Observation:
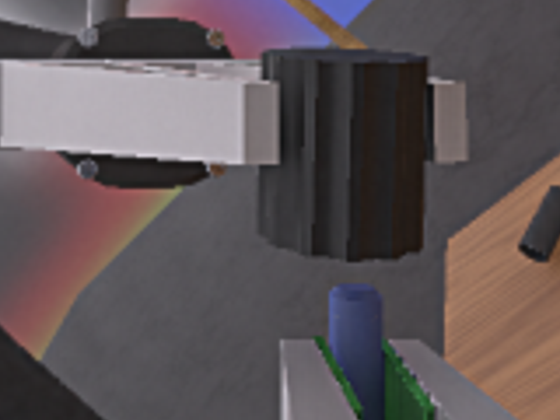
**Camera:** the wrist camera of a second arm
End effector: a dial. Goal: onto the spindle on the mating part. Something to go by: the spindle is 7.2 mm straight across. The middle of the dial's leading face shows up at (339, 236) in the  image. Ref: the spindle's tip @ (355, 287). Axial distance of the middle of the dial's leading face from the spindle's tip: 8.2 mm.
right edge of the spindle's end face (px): (374, 287)
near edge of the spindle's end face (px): (355, 291)
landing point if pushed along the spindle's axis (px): (340, 301)
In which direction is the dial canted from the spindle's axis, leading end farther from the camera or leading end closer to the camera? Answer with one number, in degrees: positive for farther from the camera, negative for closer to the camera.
+6
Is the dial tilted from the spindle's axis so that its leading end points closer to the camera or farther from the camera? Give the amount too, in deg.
farther, 6°
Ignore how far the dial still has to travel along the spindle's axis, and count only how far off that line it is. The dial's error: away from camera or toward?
Toward the camera.
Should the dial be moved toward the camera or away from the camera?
away from the camera
